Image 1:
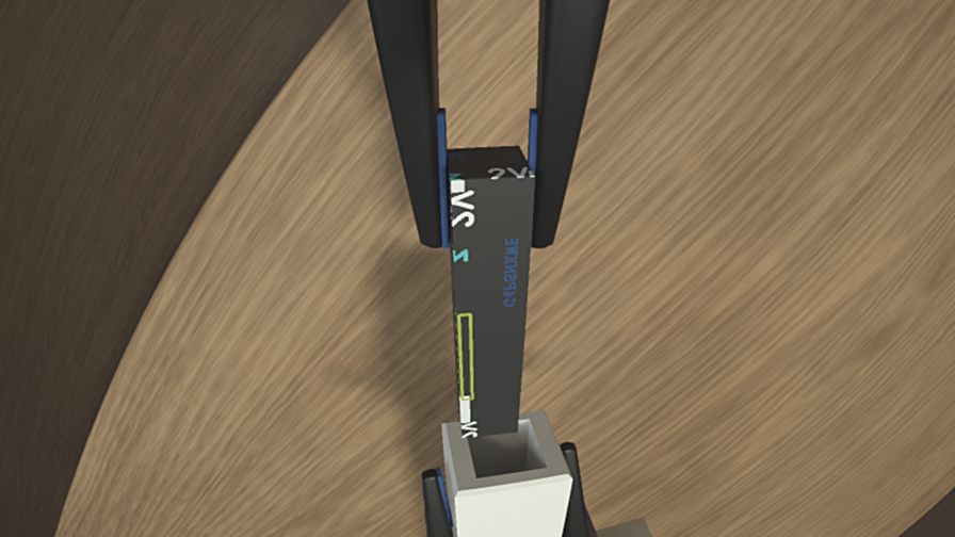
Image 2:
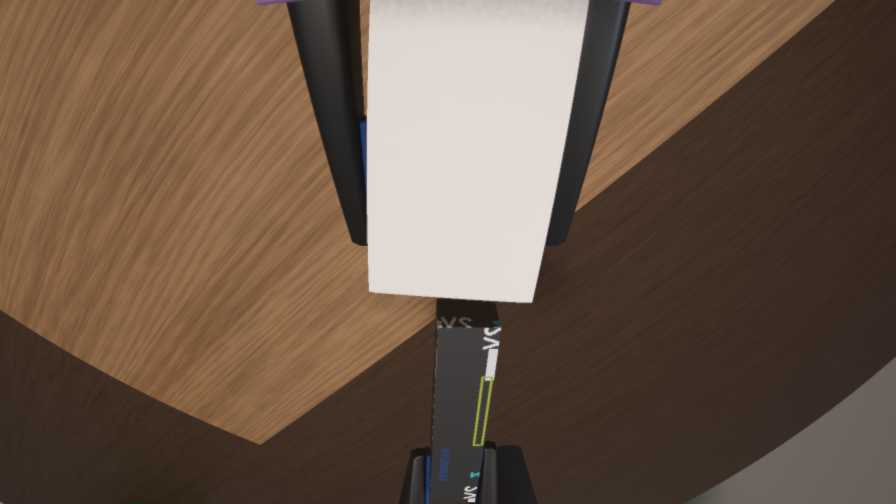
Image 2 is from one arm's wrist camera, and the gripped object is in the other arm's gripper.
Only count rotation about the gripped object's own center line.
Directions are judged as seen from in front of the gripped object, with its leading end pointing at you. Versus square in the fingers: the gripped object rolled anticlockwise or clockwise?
clockwise

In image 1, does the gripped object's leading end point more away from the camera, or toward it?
away

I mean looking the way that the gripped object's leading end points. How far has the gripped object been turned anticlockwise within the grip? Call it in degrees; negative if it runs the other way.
+8

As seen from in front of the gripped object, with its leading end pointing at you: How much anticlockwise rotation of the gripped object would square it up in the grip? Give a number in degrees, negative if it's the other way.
+8

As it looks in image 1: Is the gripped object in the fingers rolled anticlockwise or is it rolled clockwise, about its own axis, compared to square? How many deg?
8° anticlockwise
